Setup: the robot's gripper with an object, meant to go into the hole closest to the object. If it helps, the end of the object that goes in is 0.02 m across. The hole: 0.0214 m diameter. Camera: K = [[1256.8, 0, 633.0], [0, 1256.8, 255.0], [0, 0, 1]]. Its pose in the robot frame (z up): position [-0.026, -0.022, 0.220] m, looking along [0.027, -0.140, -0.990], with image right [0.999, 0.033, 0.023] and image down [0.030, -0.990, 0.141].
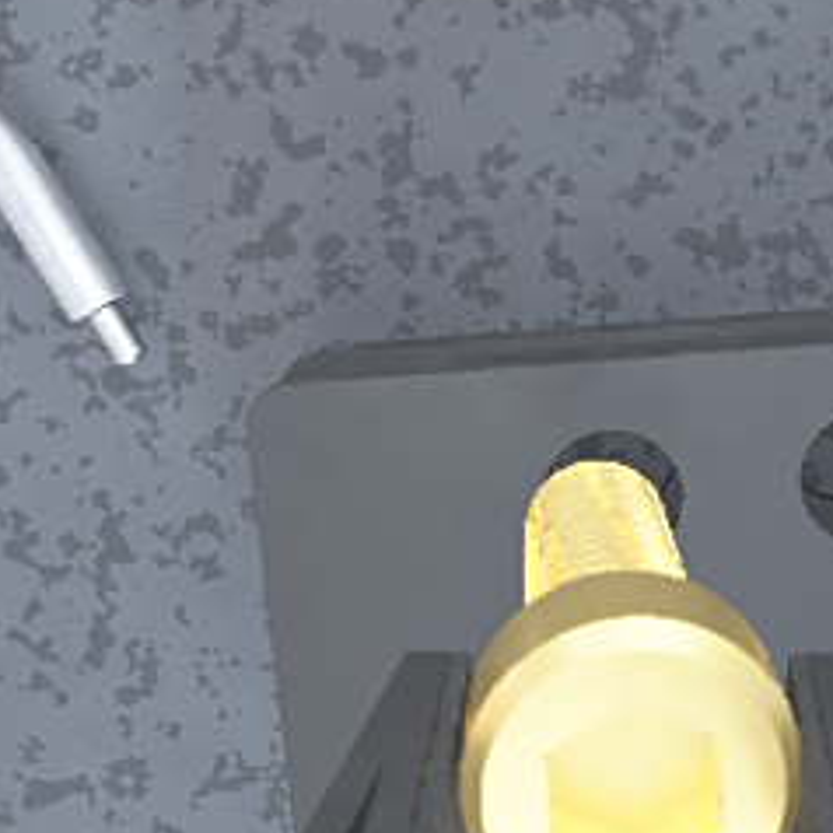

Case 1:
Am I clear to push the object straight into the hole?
No. Swing the object's tail end 3° left, pivoting on its leading end. Shift the object 2.6 mm right. Then push it straight in.
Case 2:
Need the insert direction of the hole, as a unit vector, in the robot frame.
[0.00, 0.00, -1.00]
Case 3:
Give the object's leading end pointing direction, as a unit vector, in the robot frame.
[-0.06, 0.00, -1.00]
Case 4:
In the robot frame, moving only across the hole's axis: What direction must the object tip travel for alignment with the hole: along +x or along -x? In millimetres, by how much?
+x, 2.6 mm
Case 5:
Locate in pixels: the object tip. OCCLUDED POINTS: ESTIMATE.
[595, 524]
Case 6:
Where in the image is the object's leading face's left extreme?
[530, 526]
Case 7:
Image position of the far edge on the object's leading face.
[595, 585]
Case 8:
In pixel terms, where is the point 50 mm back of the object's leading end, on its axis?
[620, 697]
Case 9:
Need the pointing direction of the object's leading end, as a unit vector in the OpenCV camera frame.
[-0.08, -0.14, 0.99]
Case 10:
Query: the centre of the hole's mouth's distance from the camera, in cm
19.3 cm
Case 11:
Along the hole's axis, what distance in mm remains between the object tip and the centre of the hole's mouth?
11.4 mm
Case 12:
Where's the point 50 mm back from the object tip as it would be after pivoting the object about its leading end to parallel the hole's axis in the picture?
[591, 697]
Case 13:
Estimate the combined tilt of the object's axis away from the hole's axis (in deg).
3°
